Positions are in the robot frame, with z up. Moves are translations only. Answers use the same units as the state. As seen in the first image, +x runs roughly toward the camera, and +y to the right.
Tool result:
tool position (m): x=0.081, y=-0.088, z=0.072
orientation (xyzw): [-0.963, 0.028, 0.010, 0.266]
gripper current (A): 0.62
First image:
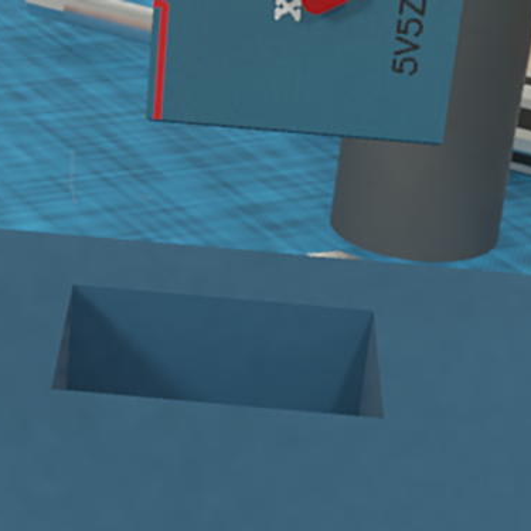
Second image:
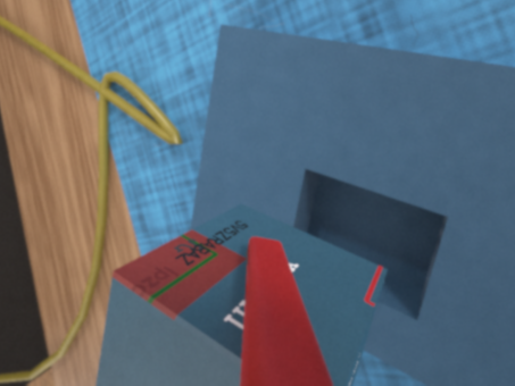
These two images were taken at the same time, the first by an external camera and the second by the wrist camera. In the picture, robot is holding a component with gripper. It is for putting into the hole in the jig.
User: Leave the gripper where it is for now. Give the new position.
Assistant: x=0.081, y=-0.088, z=0.072
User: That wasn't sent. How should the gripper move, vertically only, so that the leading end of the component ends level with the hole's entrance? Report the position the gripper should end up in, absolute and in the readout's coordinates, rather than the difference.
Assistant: x=0.081, y=-0.088, z=0.036
